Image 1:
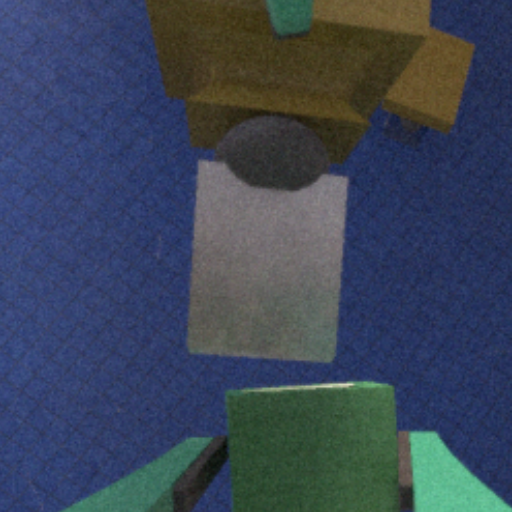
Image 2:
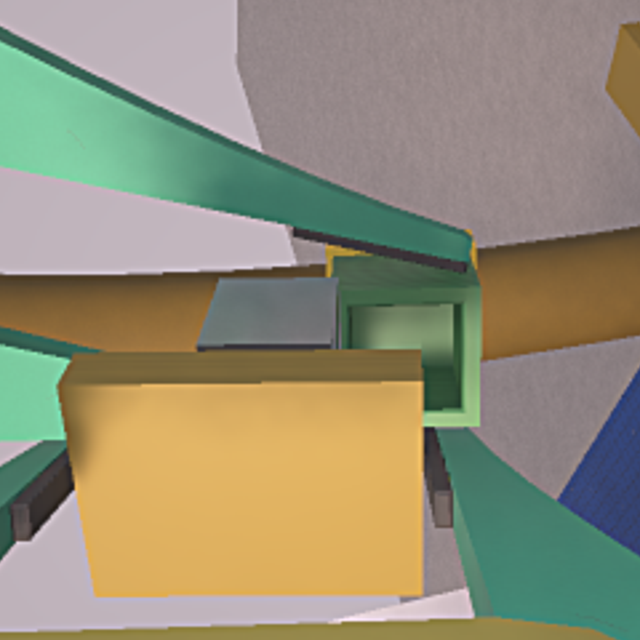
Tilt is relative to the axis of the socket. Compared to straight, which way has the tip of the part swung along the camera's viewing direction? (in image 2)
Toward the camera
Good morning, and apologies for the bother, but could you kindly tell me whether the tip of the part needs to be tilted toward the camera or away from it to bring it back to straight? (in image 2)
Away
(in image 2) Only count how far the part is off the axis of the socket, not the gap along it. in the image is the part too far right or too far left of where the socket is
too far left
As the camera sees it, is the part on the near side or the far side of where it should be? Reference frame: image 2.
the near side
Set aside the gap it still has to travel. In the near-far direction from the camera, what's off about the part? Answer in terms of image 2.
It's too near the camera.
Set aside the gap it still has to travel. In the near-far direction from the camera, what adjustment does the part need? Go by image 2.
Move it farther from the camera.
